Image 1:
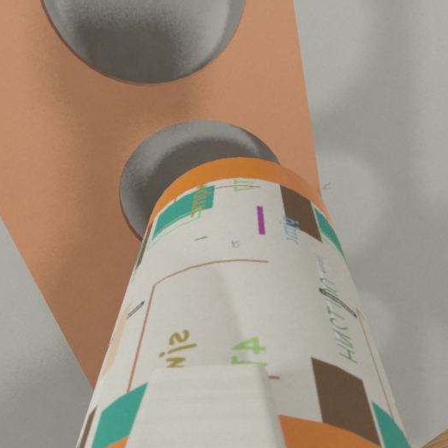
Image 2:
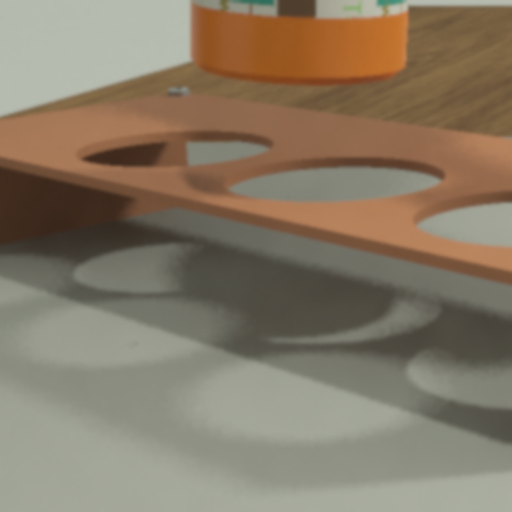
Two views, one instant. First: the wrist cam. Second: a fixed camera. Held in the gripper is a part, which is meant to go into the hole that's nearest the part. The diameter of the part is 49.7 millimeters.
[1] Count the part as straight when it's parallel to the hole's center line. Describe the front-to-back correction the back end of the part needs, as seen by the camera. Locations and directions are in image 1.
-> Leaning away from the camera
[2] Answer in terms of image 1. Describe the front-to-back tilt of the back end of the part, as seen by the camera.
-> Leaning toward the camera
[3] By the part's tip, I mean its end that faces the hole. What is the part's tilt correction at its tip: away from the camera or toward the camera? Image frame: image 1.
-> The tip needs 3.6° toward the camera.
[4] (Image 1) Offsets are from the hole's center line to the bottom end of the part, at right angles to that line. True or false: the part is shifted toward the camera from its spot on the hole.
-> True
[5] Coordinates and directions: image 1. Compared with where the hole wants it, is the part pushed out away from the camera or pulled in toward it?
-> Pulled in
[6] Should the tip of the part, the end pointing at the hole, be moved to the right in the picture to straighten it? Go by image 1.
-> No
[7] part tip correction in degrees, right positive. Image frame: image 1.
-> -2.9
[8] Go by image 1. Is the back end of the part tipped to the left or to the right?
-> left
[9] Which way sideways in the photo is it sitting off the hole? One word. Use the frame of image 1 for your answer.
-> right
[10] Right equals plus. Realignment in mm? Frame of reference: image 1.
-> -10 mm
